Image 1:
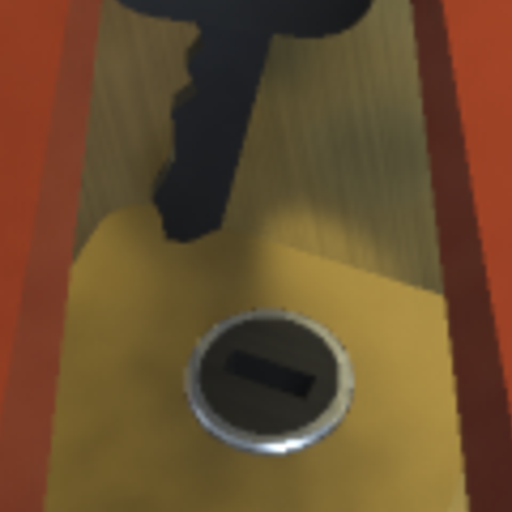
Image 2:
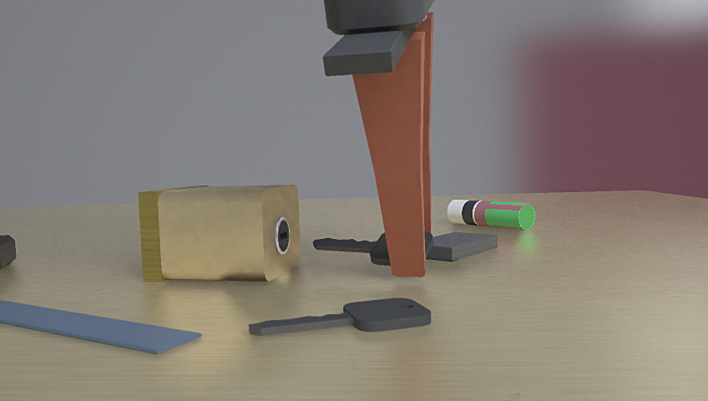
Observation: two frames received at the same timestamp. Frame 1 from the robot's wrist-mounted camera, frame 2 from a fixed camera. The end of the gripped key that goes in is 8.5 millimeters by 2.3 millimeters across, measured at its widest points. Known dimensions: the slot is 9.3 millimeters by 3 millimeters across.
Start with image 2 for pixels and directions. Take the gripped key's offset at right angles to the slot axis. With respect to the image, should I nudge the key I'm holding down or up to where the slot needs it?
up
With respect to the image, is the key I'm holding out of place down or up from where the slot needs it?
down
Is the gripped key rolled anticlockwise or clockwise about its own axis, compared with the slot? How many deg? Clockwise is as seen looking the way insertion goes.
23° anticlockwise
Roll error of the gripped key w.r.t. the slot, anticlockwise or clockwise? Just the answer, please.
Anticlockwise
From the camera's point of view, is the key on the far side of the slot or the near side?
The far side
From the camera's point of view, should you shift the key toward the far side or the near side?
The near side
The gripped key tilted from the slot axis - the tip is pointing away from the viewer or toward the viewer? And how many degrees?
11° away
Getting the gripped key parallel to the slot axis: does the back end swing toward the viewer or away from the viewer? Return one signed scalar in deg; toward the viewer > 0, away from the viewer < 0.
-11
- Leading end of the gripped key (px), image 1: (176, 232)
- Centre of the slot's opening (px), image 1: (269, 374)
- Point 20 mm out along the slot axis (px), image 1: (270, 240)
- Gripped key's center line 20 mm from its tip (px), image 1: (207, 102)
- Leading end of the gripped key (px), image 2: (314, 242)
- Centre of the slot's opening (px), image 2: (283, 235)
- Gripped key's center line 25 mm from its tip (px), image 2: (362, 245)
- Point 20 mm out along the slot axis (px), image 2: (325, 235)
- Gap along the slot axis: 10.5 mm
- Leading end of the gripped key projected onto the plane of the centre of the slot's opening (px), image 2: (293, 242)
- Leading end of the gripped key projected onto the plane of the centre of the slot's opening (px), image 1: (178, 300)
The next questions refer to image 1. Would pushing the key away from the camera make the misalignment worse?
Yes
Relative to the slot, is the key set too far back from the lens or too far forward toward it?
Too far back from the lens, 9.8 mm.
